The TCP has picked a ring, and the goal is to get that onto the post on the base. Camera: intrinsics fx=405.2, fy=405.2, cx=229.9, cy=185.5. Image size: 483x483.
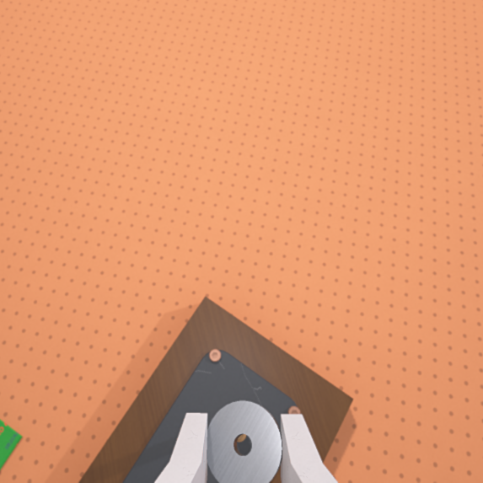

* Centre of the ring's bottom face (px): (245, 444)
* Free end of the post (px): (238, 433)
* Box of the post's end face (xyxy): [233, 427, 243, 439]
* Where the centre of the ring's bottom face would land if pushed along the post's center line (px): (244, 439)
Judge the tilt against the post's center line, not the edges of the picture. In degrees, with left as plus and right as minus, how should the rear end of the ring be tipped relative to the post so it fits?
-12°
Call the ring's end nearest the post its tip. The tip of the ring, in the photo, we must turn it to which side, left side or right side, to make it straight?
left
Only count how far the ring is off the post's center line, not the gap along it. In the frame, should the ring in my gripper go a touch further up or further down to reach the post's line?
up
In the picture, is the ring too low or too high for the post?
It's too low in the picture.
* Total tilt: 13 deg
